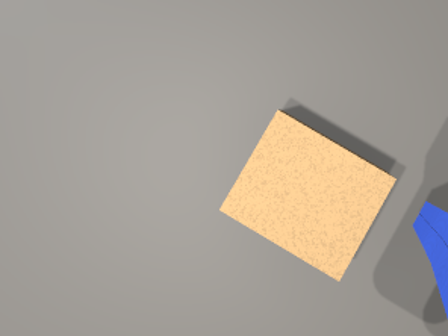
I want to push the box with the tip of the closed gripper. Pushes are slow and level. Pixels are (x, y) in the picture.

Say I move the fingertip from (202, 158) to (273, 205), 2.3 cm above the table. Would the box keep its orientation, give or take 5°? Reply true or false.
false
